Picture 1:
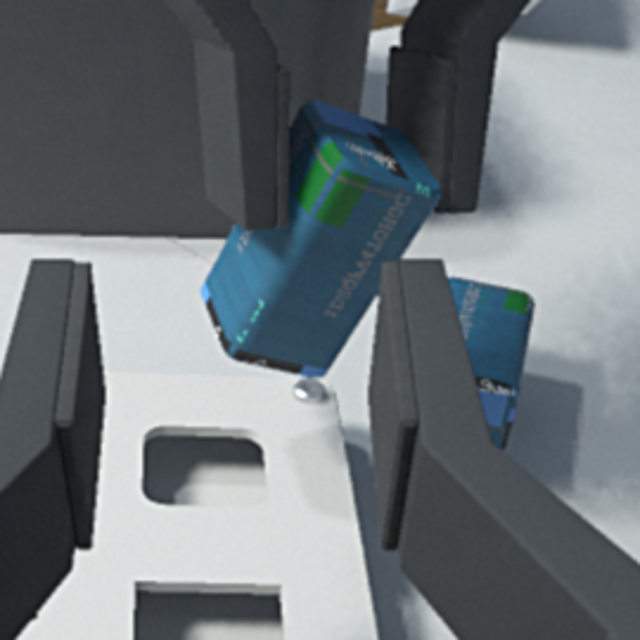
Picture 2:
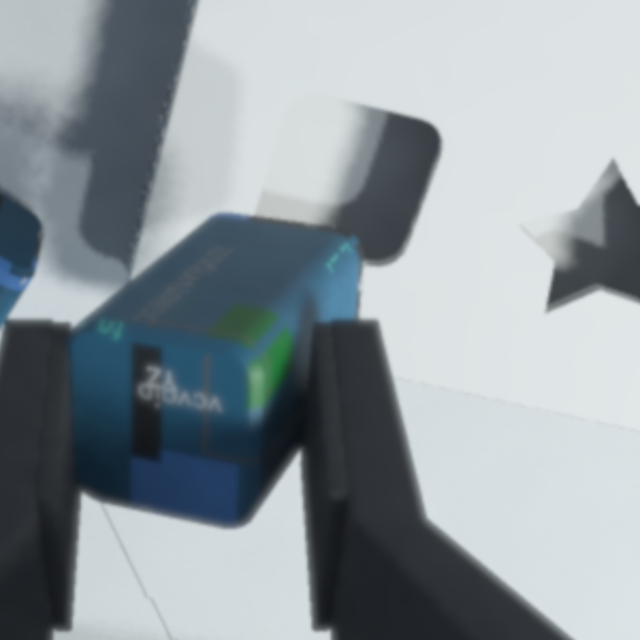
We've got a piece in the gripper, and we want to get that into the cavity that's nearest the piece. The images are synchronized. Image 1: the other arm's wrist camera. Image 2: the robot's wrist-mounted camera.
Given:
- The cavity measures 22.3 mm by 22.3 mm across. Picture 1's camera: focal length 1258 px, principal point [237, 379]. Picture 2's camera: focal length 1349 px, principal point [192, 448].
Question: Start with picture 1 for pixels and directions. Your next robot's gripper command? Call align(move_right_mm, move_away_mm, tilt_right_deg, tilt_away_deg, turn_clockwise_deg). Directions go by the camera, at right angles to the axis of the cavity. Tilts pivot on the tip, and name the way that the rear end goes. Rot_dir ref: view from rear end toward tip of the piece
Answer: align(-7.8, -9.1, -22, -2, 14)
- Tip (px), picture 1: [260, 334]
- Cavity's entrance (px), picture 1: [204, 465]
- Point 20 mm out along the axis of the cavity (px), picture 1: [211, 373]
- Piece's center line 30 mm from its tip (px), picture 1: [344, 194]
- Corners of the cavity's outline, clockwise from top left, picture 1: [143, 424], [263, 428], [271, 508], [140, 504]
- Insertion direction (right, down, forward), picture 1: [-0.07, 0.81, 0.58]
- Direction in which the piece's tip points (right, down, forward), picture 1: [-0.44, 0.74, 0.51]
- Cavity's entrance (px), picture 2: [347, 183]
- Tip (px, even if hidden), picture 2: [279, 298]
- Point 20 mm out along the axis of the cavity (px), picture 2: [362, 245]
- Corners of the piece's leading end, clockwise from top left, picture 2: [210, 214], [359, 235], [348, 380], [206, 356]
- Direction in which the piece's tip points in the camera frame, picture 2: [0.36, -0.43, 0.83]
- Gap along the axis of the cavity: 23 mm
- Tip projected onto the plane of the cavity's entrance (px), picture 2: [270, 224]
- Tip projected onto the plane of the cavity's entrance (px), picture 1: [250, 437]
